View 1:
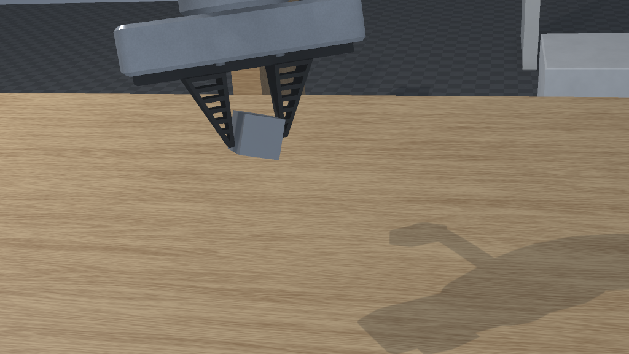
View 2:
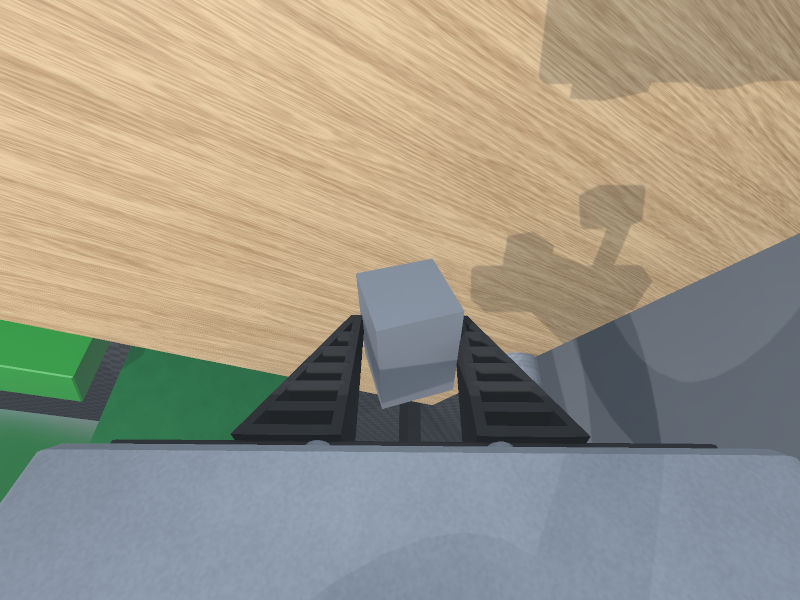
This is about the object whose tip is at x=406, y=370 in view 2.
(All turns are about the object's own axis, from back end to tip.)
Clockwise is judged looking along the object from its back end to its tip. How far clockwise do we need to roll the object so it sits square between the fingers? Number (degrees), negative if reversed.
18
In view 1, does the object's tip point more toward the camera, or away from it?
toward
